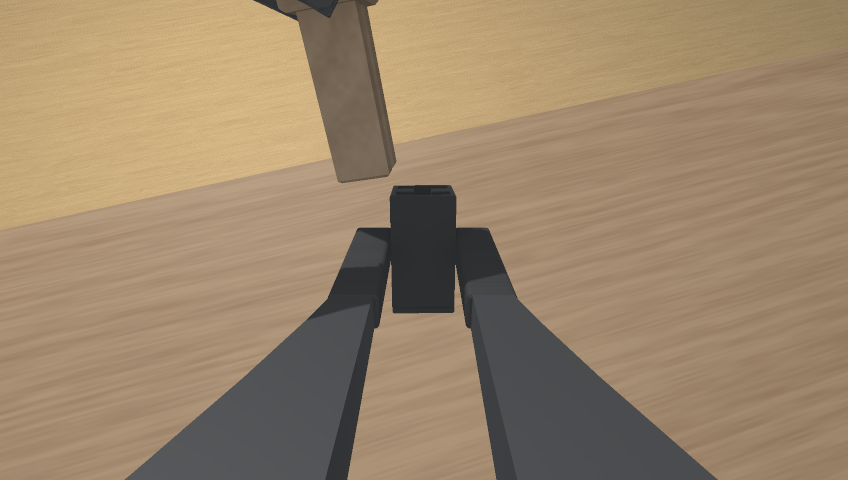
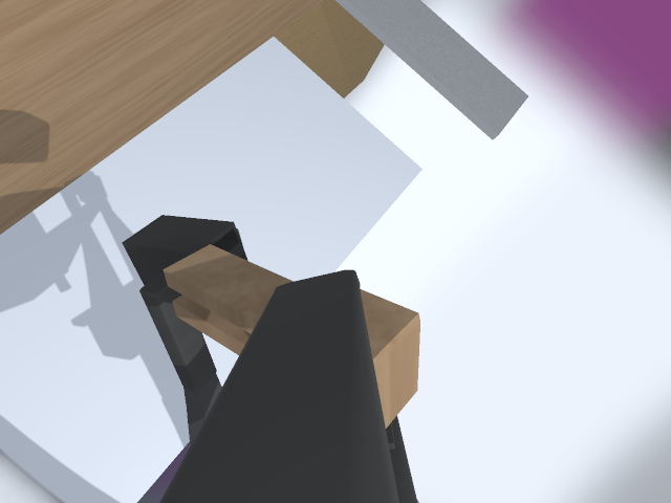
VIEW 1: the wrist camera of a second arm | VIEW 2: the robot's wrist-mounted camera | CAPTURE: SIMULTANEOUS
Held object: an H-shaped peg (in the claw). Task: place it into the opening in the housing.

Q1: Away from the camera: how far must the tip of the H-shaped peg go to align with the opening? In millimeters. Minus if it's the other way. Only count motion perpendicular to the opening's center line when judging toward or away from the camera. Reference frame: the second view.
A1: 15

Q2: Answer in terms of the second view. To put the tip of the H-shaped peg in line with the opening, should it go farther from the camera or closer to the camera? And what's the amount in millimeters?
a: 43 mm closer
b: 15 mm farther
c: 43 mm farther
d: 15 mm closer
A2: b

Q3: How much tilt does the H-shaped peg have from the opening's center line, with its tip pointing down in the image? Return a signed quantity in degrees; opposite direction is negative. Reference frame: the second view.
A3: -11

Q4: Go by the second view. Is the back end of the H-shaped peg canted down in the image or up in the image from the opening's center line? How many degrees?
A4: 11° down

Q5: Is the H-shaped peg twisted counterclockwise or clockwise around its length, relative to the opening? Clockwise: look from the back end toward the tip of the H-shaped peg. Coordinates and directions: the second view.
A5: clockwise

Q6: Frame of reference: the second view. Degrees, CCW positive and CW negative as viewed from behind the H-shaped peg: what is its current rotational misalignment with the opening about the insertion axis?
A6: -6°

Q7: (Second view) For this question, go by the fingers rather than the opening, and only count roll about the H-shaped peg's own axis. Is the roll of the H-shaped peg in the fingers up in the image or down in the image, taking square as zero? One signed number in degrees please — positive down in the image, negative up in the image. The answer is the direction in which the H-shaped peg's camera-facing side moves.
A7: -7

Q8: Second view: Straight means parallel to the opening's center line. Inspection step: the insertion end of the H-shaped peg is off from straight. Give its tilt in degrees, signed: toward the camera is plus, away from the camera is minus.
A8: -2°
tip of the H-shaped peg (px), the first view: (369, 173)
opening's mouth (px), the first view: (422, 189)
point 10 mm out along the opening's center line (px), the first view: (422, 153)
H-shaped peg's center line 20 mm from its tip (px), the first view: (353, 101)
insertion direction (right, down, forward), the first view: [0.00, 0.96, 0.28]
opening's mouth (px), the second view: (225, 262)
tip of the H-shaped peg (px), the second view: (191, 279)
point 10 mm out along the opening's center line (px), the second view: (251, 266)
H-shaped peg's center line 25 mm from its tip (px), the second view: (257, 314)
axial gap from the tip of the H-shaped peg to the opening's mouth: 4 mm
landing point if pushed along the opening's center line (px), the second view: (182, 277)
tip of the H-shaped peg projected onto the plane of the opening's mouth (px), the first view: (369, 186)

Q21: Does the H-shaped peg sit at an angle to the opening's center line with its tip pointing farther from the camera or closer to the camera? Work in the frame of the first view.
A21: farther

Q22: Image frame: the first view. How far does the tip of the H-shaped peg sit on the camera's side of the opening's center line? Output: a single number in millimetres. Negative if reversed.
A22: -7
